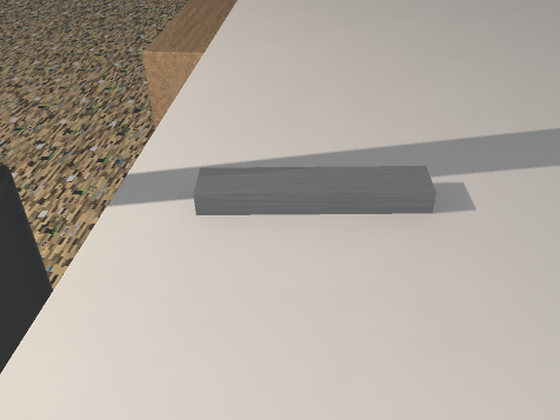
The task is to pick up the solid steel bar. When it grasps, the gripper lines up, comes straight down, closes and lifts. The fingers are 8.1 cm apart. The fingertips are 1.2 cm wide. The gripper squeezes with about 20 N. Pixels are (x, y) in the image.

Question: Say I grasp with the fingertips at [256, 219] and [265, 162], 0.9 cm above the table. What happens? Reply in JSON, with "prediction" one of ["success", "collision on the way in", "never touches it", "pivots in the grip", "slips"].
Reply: {"prediction": "pivots in the grip"}
